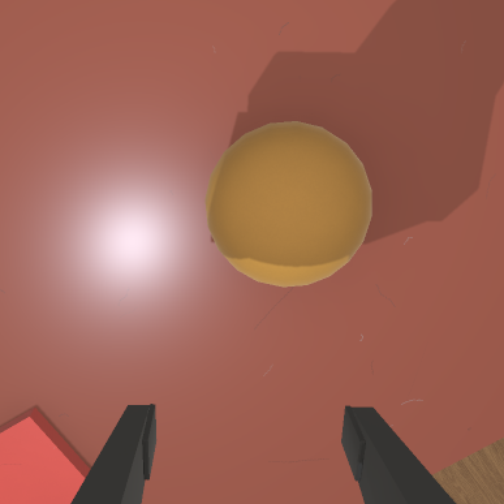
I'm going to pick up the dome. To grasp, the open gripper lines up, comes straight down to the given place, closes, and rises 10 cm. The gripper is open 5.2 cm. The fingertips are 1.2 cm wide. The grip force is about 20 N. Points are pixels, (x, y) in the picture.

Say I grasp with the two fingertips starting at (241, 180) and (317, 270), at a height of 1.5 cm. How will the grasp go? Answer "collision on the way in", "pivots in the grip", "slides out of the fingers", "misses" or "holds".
collision on the way in
